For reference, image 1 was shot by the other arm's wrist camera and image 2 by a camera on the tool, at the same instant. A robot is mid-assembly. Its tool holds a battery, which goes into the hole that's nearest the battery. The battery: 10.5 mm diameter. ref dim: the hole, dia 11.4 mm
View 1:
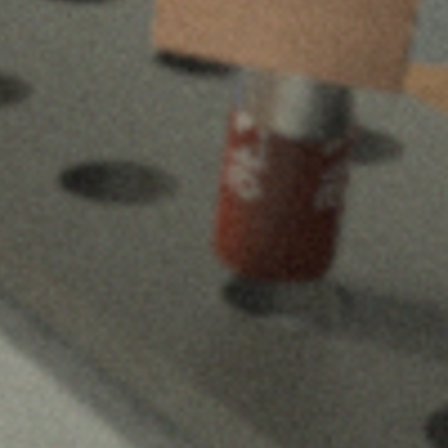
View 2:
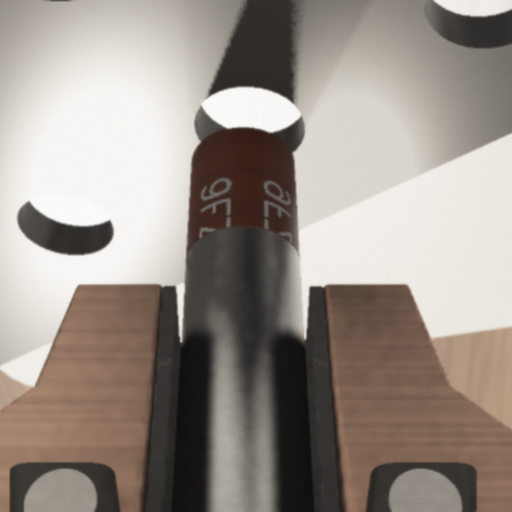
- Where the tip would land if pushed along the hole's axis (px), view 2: [245, 138]

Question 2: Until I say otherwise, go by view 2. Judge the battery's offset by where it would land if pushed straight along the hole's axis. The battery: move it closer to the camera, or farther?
Closer

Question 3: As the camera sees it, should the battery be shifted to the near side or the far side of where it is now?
the near side
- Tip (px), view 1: [272, 256]
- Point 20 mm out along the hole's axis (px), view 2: [233, 291]
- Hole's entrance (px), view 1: [287, 296]
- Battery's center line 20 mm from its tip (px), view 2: [242, 322]

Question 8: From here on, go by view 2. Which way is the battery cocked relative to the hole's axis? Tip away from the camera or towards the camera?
Away

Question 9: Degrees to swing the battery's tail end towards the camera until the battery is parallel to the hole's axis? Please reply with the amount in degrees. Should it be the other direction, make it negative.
-5.0
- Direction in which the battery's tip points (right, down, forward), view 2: [0.00, -0.64, 0.77]
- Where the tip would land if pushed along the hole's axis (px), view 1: [270, 292]
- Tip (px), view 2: [242, 162]

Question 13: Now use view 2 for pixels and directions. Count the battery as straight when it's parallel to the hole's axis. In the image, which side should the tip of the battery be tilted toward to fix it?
Right

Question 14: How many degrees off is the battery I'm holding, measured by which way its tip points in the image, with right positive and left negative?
-4.1°
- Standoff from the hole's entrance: 3.3 mm
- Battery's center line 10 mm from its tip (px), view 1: [290, 150]
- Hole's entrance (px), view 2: [249, 128]
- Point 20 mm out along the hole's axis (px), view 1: [305, 70]

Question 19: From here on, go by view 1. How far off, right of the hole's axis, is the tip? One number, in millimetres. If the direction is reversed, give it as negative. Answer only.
-1.5

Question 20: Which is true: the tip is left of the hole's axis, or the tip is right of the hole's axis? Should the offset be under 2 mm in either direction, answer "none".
none
